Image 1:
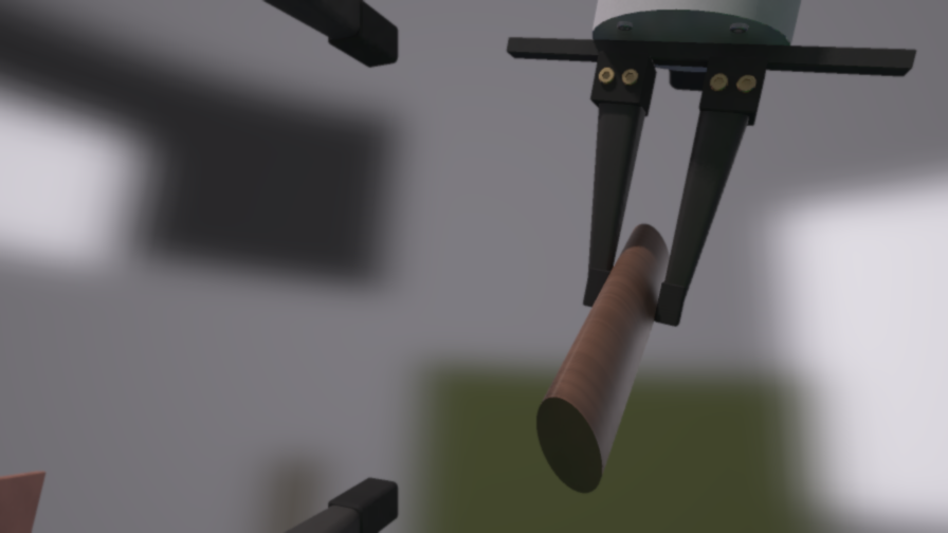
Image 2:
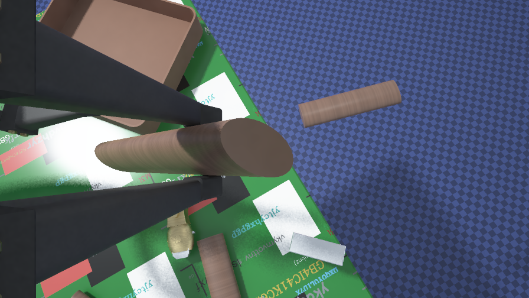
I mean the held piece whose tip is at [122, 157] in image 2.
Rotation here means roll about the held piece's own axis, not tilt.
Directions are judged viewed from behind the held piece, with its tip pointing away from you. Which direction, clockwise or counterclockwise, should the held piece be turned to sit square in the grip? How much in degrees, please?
Counterclockwise, 18°
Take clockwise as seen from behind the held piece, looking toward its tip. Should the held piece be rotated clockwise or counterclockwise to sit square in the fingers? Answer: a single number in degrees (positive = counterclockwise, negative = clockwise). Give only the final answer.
+18
